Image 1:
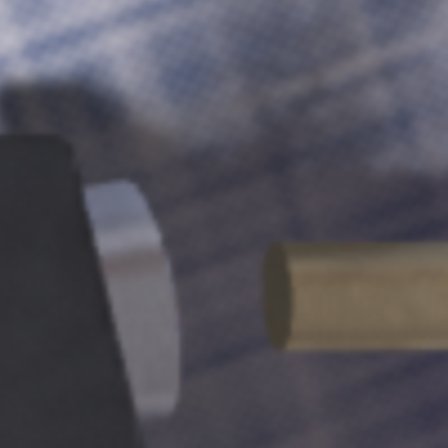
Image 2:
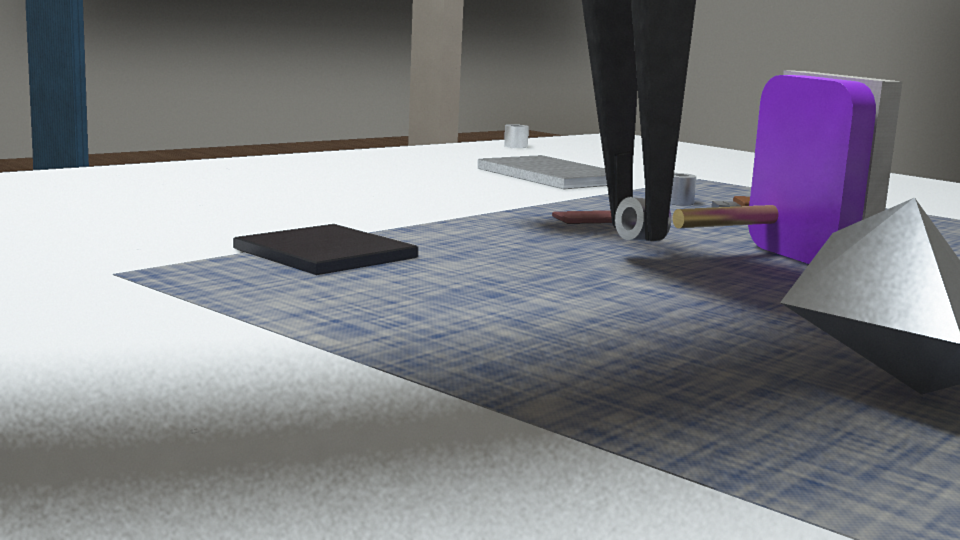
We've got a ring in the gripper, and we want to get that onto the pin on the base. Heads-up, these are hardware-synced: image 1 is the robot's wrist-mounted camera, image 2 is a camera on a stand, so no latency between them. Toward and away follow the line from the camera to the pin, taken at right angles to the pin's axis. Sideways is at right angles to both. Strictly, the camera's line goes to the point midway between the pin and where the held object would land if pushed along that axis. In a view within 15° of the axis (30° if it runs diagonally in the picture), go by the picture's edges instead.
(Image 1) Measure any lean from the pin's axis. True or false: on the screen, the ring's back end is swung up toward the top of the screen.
False
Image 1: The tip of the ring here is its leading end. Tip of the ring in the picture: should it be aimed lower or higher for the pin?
lower
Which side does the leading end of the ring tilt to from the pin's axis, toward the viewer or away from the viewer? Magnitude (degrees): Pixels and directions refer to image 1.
Away, 2°
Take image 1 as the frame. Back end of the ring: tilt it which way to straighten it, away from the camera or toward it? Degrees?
Away from the camera, 2°
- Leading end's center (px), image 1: (145, 295)
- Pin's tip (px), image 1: (276, 296)
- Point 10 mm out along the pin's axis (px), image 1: (152, 296)
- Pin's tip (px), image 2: (678, 218)
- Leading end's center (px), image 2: (657, 220)
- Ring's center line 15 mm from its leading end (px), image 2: (629, 218)
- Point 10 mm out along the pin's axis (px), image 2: (658, 219)
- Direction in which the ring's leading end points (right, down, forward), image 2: [0.84, 0.03, 0.55]
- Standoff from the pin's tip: 10.5 mm
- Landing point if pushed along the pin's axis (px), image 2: (678, 219)
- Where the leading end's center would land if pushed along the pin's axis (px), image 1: (275, 295)
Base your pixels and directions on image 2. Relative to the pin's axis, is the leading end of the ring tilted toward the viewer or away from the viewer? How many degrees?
Away, 8°
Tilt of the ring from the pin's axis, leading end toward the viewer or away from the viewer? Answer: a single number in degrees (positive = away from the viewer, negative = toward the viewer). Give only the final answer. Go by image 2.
8
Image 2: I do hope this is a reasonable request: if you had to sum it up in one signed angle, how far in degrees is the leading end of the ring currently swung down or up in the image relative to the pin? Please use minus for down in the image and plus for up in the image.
-5°
